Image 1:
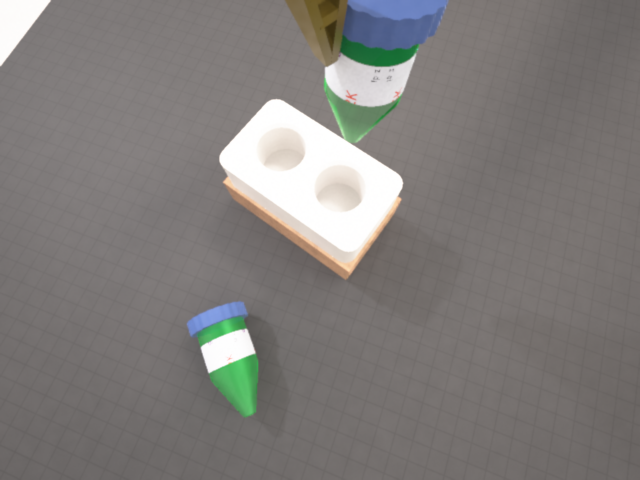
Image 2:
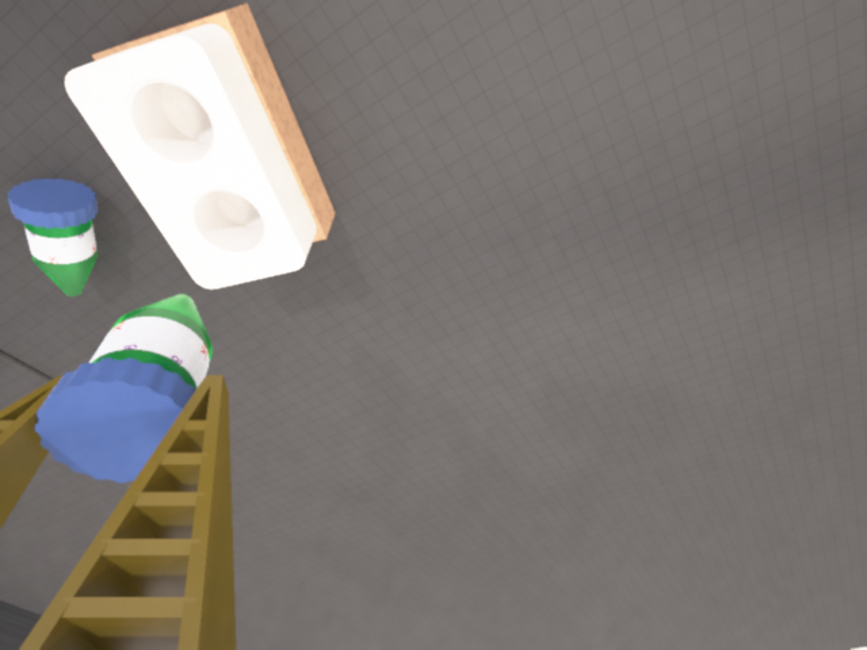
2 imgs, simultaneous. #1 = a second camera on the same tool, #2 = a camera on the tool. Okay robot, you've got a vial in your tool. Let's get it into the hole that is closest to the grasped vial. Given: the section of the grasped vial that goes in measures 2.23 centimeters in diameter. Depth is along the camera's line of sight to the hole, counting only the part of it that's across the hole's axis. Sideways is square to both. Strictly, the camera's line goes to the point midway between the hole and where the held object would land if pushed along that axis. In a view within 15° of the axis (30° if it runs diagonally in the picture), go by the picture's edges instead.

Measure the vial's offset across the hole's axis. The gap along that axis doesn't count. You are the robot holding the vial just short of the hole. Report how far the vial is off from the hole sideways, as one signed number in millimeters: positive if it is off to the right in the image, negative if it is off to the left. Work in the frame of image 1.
+2 mm
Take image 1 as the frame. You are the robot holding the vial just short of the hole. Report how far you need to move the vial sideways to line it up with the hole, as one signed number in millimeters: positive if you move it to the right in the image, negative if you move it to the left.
-2 mm
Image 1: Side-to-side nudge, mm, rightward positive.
-2 mm
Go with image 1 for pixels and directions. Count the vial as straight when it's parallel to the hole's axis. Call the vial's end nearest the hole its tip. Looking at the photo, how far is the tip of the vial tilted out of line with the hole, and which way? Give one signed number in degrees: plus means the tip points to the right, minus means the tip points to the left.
-4°
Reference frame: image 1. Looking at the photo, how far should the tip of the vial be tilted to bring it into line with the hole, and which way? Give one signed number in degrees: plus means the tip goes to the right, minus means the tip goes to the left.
4°
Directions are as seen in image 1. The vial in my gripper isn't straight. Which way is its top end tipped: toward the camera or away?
Away from the camera.
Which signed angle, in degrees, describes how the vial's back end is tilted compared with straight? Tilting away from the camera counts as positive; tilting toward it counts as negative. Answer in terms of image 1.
+10°
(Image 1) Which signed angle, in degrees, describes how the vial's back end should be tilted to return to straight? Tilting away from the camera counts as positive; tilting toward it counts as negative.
-10°
